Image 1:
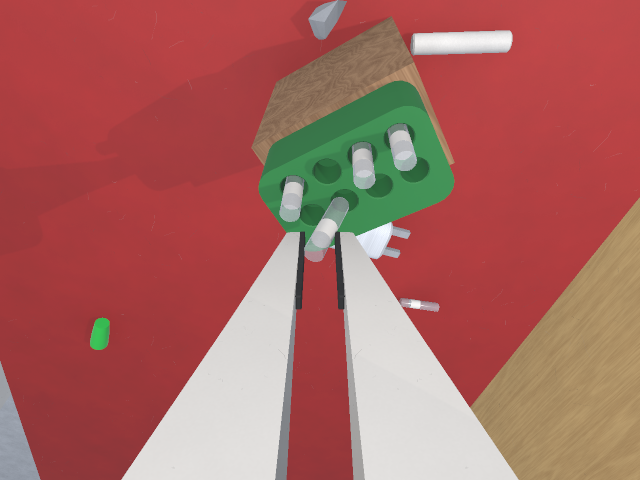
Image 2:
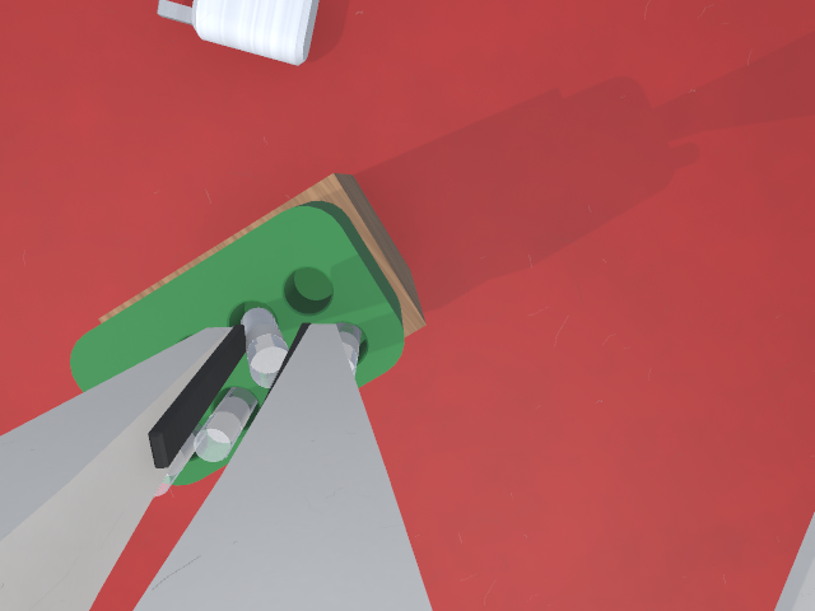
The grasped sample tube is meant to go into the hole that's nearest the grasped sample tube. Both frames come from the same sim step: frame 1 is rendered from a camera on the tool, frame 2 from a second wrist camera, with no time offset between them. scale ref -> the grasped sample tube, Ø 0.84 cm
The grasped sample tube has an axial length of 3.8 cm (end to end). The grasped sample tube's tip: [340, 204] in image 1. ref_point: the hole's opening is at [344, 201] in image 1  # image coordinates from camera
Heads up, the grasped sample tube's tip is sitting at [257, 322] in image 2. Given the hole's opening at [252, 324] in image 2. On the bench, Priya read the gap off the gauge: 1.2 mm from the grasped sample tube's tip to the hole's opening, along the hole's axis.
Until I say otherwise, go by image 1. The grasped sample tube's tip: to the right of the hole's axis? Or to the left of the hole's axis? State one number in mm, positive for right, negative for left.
-1.8

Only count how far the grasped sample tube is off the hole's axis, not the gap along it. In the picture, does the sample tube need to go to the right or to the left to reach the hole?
It needs to go to the right.

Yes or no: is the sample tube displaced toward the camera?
No

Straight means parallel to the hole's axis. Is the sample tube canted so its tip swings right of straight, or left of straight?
Right
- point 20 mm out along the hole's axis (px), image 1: [345, 226]
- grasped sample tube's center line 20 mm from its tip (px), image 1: [327, 228]
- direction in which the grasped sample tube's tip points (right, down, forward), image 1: [0.32, -0.57, 0.75]
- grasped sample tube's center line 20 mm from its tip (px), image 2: [264, 343]
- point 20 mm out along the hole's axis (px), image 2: [231, 347]
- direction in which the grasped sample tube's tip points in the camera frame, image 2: [-0.33, -0.20, 0.92]
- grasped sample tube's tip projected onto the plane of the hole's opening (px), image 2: [259, 321]
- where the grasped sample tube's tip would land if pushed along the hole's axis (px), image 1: [340, 202]
